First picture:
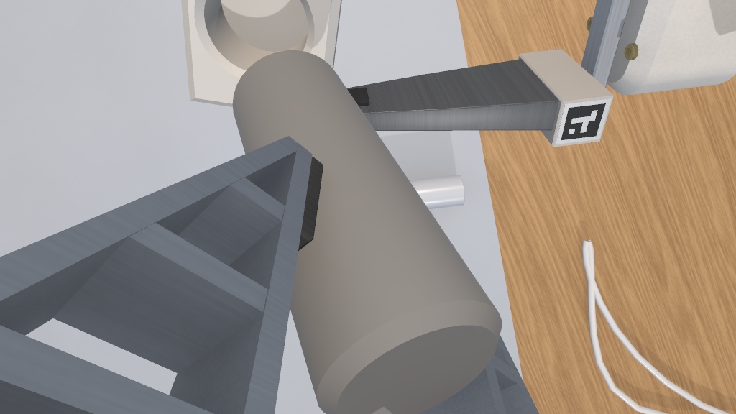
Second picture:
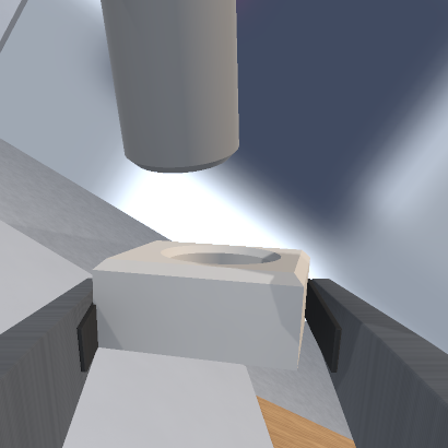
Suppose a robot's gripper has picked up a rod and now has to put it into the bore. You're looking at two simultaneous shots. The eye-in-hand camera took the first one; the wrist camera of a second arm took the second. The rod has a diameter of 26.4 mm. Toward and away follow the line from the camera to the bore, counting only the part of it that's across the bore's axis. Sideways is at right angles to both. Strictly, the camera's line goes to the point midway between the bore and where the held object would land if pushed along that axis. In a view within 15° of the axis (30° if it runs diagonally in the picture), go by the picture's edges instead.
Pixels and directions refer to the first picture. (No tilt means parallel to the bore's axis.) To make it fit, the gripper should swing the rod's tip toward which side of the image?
Right
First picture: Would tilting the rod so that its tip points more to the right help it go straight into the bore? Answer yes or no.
yes
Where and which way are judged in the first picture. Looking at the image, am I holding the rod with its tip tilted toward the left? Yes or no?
Yes
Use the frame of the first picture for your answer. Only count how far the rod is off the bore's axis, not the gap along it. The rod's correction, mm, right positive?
-14.5 mm
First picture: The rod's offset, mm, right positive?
14.5 mm
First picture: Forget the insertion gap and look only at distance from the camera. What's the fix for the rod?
Move it toward the camera.
